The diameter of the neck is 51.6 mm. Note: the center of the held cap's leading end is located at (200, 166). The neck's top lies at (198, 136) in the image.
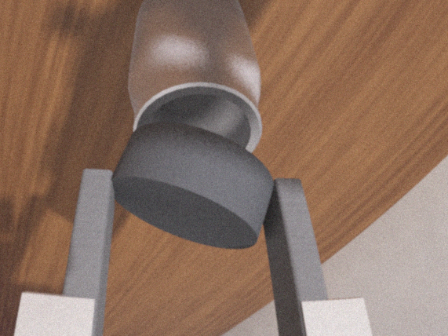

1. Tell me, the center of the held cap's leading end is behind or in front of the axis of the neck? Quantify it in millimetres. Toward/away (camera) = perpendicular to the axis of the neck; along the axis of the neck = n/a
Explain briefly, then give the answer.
Leading end at (200, 166), neck at (198, 136)
Gap along the axis ≈ 16.4 mm
Pushed straight on, it lands at (198, 135)
Its miss has a component of 0.2 px toward the viewer
Scale that way ≈ 1.81 px/mm
Offset = 0.2 / 1.81 = 0.1 mm
=> 0.1 mm in front
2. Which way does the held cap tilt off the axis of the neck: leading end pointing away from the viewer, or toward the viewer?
Toward
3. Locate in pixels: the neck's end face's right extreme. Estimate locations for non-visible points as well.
(259, 132)
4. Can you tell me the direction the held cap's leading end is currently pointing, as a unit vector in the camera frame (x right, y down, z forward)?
[0.35, -0.83, 0.42]
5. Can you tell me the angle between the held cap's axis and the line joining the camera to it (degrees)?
66
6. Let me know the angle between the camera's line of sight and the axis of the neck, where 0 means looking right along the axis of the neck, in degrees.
44
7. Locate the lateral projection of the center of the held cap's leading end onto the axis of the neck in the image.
(200, 166)
